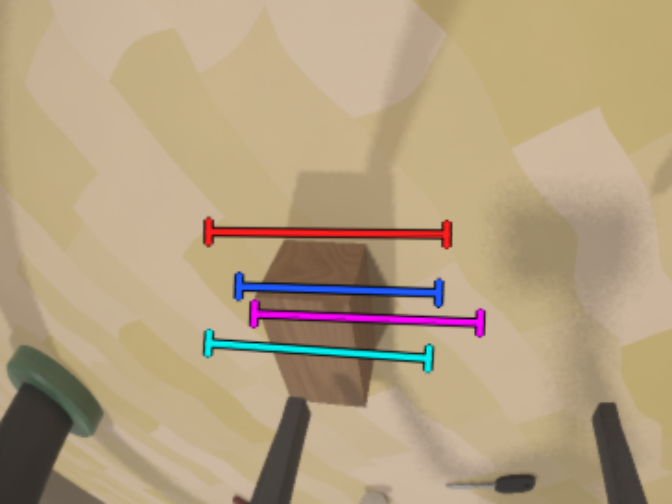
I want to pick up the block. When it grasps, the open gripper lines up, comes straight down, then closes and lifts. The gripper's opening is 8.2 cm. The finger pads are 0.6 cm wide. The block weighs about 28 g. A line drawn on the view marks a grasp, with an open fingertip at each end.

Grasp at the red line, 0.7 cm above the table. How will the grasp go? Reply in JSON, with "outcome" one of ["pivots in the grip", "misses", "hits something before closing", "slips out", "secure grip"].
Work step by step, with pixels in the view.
Open fingertips: (208, 231) and (446, 234)
Way in: clear.
Between the pads: nothing. They close 0.5 cm to the side of it.
Answer: {"outcome": "misses"}
